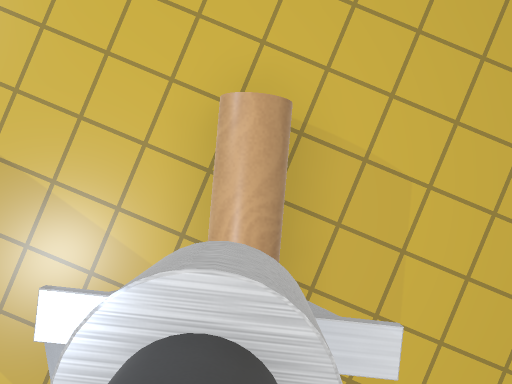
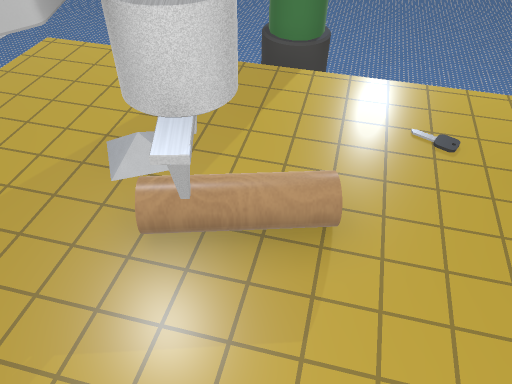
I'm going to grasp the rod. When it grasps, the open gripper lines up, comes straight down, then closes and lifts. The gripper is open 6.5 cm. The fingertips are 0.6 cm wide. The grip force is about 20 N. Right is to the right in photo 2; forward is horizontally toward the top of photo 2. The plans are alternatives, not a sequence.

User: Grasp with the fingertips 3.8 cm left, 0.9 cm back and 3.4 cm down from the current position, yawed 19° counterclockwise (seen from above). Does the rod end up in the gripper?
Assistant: No.

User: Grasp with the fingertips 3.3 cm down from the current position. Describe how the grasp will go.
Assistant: It's held firmly, and lifts cleanly.

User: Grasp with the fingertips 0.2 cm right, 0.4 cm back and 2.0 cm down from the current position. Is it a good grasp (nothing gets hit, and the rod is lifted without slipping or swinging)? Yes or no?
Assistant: No

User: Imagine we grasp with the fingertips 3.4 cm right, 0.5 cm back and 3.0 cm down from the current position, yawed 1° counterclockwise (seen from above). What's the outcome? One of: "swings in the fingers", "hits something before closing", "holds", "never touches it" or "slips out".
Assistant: holds

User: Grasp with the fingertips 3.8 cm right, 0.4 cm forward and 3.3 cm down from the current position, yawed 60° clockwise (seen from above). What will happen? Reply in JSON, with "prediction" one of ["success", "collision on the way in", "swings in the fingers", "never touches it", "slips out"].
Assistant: {"prediction": "collision on the way in"}

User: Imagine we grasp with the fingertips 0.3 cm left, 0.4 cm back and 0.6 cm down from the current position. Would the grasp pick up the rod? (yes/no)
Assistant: no

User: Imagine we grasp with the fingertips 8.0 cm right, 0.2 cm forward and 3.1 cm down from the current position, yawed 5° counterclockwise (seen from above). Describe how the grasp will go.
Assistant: It's held firmly, and lifts cleanly.

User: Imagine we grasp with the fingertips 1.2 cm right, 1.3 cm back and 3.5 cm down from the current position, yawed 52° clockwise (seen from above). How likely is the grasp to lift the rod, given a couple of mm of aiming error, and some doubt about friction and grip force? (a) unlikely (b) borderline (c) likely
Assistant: a

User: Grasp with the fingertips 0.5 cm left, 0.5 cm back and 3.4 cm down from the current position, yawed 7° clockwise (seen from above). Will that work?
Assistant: Yes

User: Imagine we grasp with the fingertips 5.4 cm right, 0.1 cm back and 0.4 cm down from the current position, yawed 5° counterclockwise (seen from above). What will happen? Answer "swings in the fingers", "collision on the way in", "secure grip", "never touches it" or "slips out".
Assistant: never touches it
